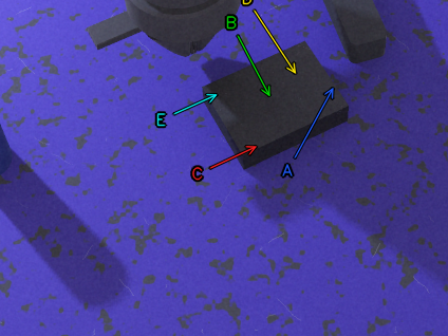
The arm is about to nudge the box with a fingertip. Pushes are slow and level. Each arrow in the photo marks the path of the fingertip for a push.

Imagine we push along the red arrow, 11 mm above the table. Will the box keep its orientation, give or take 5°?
No.

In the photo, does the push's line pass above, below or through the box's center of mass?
Below it

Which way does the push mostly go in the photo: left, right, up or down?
right

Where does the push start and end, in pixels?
From (210, 168) to (255, 146)
